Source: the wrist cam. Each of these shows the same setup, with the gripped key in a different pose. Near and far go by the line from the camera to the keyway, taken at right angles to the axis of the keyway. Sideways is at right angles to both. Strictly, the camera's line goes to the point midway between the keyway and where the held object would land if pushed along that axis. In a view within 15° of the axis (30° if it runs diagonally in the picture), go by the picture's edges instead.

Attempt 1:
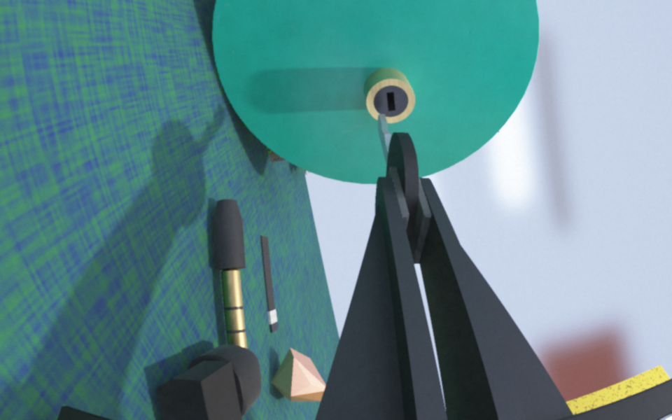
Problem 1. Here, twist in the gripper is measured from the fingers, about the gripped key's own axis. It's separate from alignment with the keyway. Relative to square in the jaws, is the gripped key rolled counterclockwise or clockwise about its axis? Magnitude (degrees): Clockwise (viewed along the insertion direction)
0°

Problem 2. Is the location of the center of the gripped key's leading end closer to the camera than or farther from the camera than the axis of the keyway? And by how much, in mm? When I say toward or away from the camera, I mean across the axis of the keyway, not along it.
farther, 2.7 mm

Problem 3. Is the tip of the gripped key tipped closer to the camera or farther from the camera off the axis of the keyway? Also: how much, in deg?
farther, 3°

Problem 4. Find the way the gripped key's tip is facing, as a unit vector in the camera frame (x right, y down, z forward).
[-0.01, -0.62, 0.78]

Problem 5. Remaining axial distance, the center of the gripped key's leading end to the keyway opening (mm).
5.6 mm

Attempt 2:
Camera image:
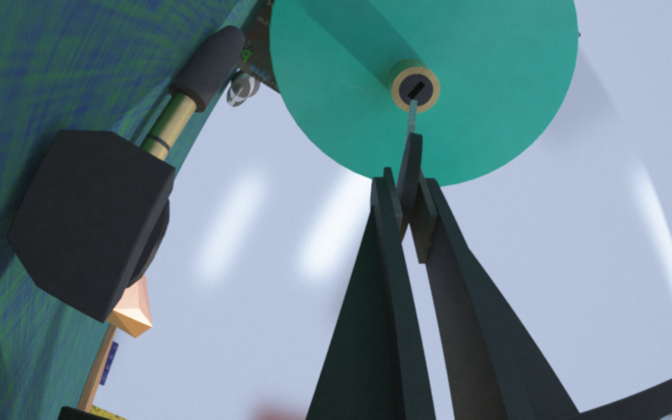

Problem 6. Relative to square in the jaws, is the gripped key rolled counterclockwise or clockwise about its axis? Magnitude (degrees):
clockwise, 3°

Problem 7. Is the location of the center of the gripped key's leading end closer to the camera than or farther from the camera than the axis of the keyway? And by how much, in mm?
farther, 0.9 mm

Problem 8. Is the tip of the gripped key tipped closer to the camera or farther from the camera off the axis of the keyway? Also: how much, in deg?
closer, 1°

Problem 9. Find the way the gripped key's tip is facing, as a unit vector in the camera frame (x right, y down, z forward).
[0.21, -0.73, 0.66]

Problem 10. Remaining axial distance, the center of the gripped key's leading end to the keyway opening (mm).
7.1 mm

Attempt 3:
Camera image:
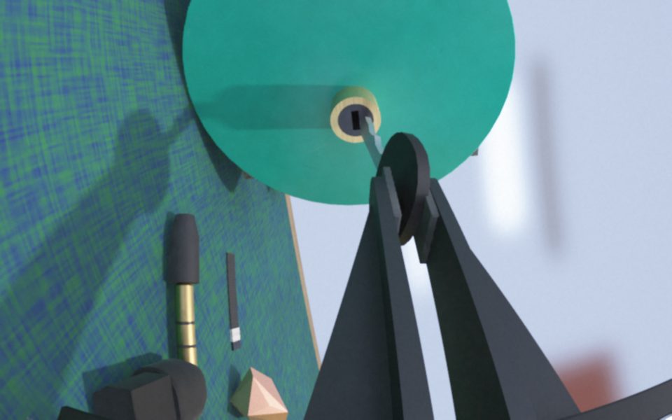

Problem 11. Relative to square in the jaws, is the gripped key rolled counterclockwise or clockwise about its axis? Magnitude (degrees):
clockwise, 12°

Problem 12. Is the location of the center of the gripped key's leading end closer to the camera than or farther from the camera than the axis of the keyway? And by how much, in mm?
farther, 0.7 mm

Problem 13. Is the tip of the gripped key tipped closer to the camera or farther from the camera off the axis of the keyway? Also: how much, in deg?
0°

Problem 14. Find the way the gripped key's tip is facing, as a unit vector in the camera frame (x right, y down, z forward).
[-0.13, -0.60, 0.79]

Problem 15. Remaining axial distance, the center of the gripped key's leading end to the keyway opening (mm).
0.7 mm

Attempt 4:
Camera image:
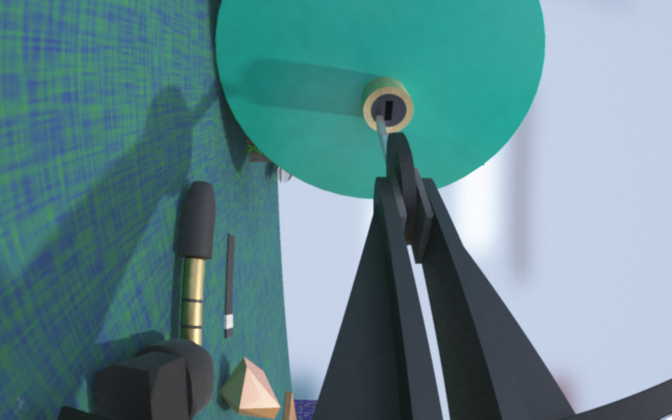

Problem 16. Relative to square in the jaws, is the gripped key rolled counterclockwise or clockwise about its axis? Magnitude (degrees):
counterclockwise, 4°

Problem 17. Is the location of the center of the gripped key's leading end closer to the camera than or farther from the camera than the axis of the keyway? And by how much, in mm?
farther, 2.2 mm

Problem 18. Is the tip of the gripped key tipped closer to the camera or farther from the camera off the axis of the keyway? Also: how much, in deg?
0°

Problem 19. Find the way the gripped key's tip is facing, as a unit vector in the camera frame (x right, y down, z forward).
[-0.02, -0.61, 0.79]

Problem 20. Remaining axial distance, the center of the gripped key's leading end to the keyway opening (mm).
0.5 mm

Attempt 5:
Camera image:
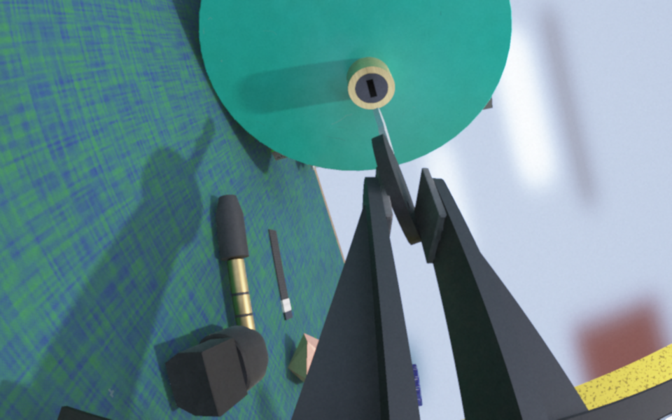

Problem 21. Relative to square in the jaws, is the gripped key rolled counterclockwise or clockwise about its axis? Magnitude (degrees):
counterclockwise, 26°

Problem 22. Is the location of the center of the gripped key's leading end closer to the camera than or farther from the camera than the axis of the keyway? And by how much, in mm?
farther, 3.0 mm

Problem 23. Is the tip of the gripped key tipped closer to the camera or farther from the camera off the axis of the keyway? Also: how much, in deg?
0°

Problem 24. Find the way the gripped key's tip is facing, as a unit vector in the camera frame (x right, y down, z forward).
[-0.03, -0.67, 0.74]

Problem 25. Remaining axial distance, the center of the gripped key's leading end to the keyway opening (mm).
15.0 mm

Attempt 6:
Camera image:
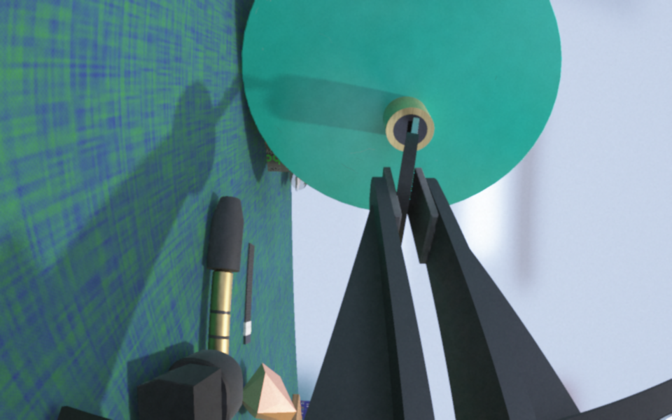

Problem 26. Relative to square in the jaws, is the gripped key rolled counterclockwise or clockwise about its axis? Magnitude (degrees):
0°

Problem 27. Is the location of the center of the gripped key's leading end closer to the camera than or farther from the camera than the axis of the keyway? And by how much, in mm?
closer, 3.0 mm

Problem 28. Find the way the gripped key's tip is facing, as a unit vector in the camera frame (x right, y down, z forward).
[0.25, -0.60, 0.76]

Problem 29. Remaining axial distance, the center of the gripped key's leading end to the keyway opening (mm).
1.9 mm

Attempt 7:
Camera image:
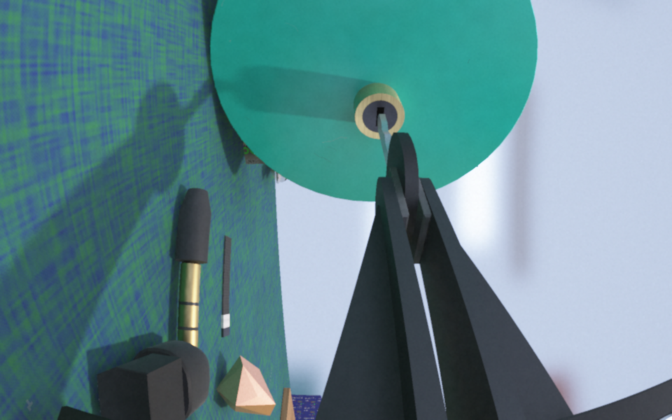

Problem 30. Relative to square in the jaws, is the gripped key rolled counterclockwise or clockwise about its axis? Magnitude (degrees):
0°

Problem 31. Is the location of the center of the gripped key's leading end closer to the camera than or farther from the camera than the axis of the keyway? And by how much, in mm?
0.0 mm

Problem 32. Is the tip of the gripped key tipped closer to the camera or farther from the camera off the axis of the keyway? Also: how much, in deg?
0°

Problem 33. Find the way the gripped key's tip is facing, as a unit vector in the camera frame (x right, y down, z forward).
[-0.01, -0.62, 0.78]

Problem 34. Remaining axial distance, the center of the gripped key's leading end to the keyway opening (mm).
1.8 mm

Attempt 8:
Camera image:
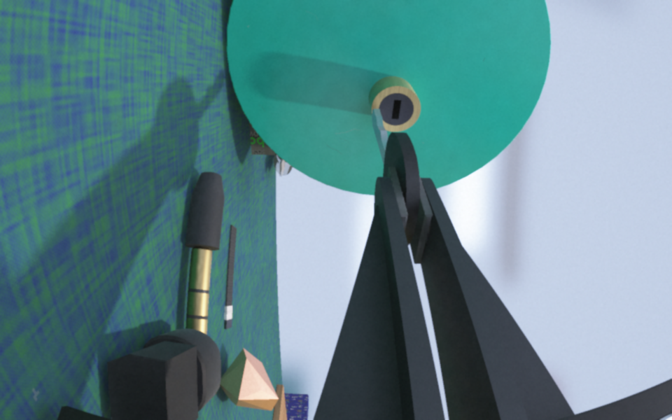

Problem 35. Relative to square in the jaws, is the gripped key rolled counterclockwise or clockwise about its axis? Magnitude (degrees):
0°

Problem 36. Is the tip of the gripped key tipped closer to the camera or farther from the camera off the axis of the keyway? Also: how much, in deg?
closer, 4°

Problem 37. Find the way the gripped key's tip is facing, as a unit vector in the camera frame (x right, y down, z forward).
[-0.05, -0.66, 0.75]

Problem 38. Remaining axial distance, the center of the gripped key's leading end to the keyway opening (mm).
2.9 mm
